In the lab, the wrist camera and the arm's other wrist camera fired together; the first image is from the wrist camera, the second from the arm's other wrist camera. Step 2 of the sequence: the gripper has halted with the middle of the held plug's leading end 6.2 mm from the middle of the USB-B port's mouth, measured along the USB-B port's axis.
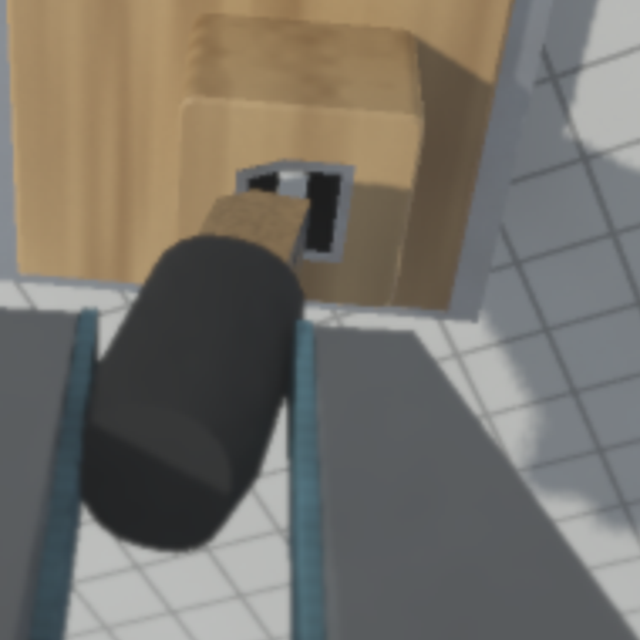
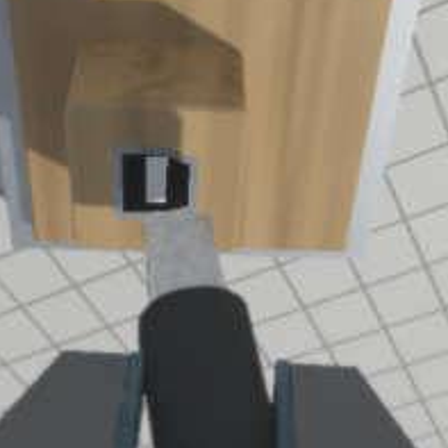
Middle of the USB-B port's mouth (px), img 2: [155, 184]
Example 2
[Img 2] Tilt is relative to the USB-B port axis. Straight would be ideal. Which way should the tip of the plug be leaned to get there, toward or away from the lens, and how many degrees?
Away from the lens, 10°
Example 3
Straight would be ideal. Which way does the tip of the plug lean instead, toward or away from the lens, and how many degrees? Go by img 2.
Toward the lens, 10°
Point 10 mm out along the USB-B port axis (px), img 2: [151, 240]
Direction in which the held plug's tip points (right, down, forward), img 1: [0.23, -0.41, 0.88]
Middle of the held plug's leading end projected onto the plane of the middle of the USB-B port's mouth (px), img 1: [263, 188]
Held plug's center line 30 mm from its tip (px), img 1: [158, 467]
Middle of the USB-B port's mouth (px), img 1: [291, 210]
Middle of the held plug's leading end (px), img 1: [260, 235]
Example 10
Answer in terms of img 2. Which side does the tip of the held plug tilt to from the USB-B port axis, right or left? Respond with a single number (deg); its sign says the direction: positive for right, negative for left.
-10
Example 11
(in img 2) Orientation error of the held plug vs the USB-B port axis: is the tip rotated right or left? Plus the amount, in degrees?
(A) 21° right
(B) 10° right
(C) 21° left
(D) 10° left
D
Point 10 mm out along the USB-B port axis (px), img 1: [288, 288]
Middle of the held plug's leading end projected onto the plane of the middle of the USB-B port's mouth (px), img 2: [177, 199]
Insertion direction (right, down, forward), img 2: [-0.01, -0.65, 0.76]
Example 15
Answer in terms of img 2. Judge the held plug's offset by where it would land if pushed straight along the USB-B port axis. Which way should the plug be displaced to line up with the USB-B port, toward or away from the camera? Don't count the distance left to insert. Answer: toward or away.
toward
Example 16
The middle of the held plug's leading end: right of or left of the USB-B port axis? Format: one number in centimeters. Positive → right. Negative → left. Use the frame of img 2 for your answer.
+0.26
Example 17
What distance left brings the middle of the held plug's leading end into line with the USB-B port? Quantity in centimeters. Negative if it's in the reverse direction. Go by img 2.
+0.26
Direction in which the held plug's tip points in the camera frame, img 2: [-0.17, -0.77, 0.61]
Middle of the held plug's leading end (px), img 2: [175, 233]
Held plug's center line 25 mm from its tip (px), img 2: [212, 435]
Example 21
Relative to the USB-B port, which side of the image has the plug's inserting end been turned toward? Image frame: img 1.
Right
